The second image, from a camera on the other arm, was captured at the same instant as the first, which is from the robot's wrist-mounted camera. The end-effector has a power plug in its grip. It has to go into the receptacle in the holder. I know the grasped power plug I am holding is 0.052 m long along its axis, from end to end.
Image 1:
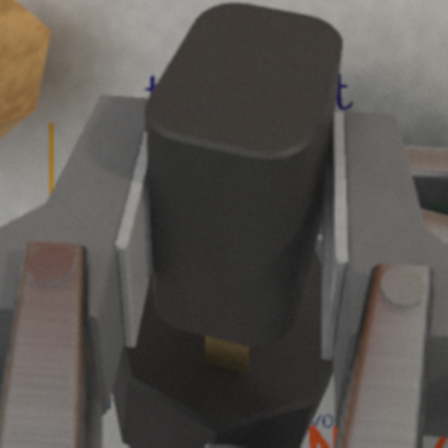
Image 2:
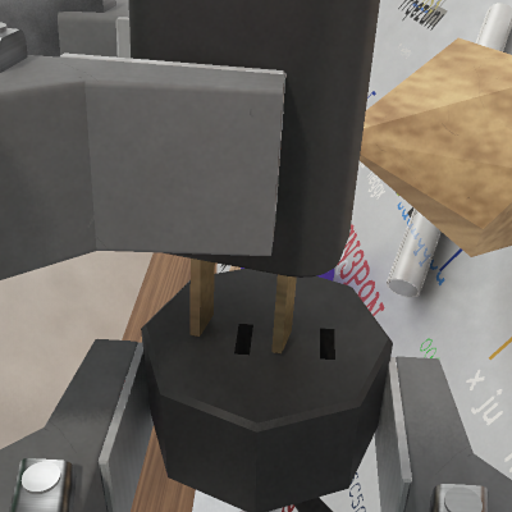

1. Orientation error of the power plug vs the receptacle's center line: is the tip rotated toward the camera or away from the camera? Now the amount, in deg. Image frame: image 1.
Toward, 1 degree
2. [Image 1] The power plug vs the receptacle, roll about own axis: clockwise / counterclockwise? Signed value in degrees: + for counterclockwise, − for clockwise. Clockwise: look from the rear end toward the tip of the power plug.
-12
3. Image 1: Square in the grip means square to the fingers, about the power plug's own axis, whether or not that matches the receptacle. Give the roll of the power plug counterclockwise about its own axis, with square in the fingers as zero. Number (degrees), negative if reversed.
-12
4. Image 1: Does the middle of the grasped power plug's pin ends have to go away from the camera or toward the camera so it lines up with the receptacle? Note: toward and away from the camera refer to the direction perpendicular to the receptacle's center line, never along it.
Away
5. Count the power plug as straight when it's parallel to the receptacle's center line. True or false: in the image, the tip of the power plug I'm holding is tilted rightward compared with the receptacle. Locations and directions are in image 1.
True
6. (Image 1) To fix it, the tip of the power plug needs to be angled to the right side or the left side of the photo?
It needs to be angled to the left side.
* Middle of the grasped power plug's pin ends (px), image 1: (239, 328)
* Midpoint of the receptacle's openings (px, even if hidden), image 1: (244, 293)
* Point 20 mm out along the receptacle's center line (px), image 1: (261, 213)
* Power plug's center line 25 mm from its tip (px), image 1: (243, 220)
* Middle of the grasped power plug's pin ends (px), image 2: (241, 334)
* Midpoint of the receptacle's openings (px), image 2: (285, 341)
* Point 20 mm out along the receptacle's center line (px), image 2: (291, 229)
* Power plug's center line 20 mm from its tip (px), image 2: (247, 215)
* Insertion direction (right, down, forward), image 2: [-0.04, 0.82, 0.57]
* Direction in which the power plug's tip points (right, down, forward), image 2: [-0.07, 0.87, 0.48]
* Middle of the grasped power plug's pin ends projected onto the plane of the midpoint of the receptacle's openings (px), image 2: (241, 337)
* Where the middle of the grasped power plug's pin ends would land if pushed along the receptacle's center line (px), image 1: (238, 330)
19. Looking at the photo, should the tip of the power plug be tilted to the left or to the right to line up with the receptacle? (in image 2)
To the right.
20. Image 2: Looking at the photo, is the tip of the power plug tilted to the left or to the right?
To the left.
